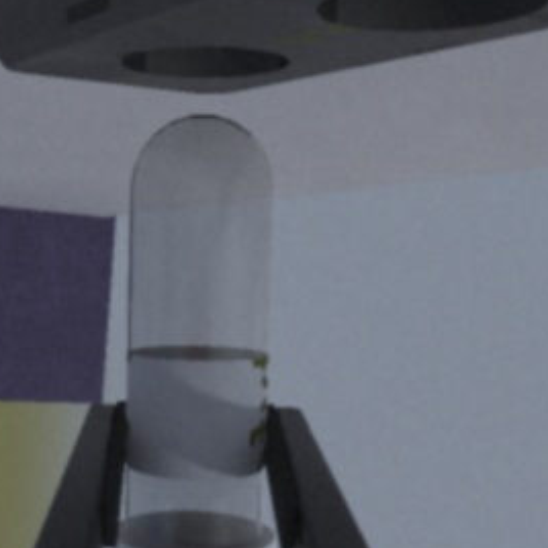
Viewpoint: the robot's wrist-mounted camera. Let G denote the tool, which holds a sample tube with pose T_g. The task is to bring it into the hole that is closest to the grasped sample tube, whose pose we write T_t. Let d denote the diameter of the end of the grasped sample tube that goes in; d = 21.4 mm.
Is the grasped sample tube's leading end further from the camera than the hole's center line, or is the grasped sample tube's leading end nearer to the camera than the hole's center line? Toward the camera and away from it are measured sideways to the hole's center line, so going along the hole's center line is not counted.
Nearer

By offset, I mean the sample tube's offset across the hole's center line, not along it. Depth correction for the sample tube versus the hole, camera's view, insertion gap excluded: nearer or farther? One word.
farther

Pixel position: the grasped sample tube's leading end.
(203, 116)

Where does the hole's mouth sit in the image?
(204, 63)

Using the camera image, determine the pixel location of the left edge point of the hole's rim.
(120, 63)

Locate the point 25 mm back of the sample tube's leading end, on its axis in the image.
(199, 288)

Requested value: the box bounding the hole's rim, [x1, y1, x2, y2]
[120, 46, 290, 78]

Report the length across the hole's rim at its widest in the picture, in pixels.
169

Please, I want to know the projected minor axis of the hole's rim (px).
32

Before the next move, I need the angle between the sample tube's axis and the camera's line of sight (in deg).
83

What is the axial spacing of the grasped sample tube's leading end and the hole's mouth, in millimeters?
8.2

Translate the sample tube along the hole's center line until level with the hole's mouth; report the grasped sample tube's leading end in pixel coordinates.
(205, 57)
